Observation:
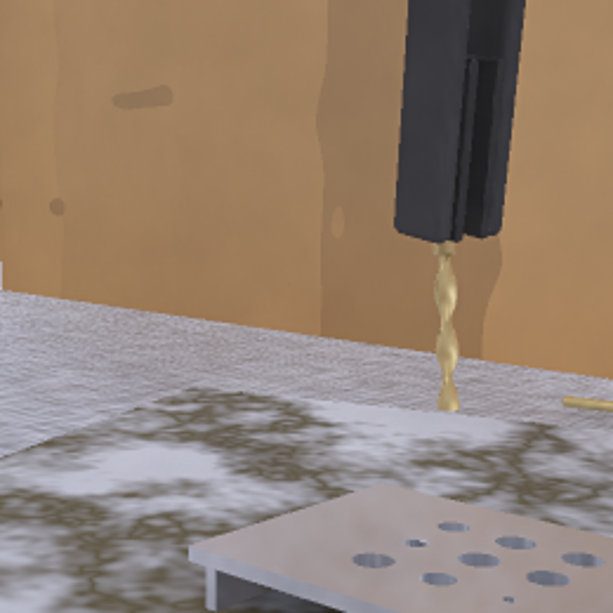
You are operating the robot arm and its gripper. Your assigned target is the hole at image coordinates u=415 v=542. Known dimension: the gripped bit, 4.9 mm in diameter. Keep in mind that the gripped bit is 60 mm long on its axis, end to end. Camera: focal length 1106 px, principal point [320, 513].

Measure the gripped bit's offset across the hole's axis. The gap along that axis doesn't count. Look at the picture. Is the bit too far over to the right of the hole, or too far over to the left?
right
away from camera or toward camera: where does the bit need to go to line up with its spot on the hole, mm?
toward camera, 2.8 mm
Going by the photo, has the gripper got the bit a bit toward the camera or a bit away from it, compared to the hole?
A bit away from the camera, 2.8 mm.
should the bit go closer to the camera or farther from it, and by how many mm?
closer to the camera, 2.8 mm
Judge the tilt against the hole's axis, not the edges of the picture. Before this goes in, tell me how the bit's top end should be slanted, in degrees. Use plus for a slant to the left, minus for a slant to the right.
-5°
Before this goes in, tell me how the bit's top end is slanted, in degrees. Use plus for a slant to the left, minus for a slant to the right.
+5°
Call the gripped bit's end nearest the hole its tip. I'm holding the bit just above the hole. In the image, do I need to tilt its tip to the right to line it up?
No
